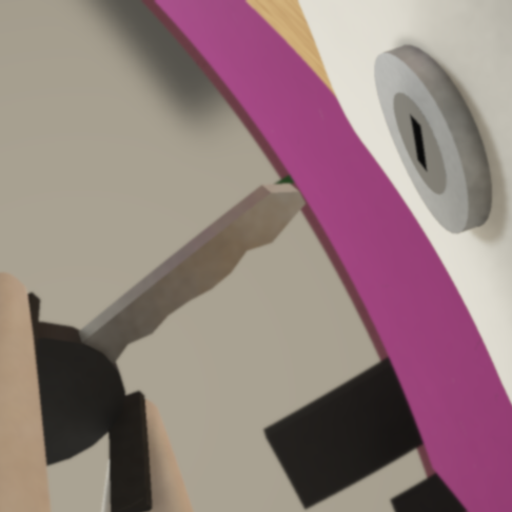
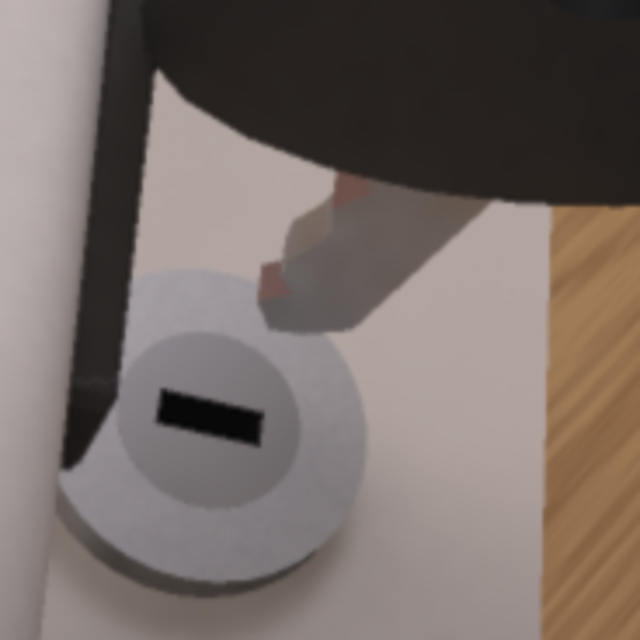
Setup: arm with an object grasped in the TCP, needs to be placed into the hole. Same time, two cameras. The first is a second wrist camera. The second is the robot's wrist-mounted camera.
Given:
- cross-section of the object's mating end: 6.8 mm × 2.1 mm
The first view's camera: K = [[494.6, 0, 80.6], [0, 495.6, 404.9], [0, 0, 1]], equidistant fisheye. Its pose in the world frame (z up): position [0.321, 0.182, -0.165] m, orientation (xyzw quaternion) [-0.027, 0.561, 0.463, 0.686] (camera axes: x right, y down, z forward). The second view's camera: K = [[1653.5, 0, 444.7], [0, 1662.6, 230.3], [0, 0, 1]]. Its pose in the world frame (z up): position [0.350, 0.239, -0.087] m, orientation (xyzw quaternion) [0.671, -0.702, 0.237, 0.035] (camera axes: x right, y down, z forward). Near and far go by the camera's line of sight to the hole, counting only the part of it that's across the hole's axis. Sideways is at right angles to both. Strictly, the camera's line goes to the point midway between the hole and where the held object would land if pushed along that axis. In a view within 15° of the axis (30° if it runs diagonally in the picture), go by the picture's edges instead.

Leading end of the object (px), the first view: (297, 193)
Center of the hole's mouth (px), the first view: (419, 143)
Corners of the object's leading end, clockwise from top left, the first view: (289, 183), (299, 191), (305, 203), (296, 195)
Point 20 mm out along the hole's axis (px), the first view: (271, 199)
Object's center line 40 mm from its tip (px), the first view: (49, 388)
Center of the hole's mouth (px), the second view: (210, 418)
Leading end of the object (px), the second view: (287, 314)
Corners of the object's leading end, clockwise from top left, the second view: (272, 294), (306, 300), (302, 334), (268, 329)
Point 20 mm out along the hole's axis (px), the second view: (306, 280)
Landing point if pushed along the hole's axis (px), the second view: (208, 426)
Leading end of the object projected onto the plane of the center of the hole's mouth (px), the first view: (422, 146)

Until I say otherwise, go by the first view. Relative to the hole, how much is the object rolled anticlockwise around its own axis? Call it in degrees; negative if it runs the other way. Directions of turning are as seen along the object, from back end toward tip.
3.3

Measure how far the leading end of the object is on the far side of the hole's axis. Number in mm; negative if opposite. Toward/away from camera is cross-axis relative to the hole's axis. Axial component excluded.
-0.5

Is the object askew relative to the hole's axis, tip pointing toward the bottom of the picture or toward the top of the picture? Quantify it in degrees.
Up, 14.2°

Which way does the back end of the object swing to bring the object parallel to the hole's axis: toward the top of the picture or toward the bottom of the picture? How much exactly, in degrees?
Up, 14.2°

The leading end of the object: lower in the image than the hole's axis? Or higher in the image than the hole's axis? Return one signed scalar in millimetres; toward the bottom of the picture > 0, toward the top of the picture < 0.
0.4

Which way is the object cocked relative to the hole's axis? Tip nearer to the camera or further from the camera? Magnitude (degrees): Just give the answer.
Further, 8.2°

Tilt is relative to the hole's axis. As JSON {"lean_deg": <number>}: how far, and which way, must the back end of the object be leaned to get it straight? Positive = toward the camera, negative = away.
{"lean_deg": -8.2}
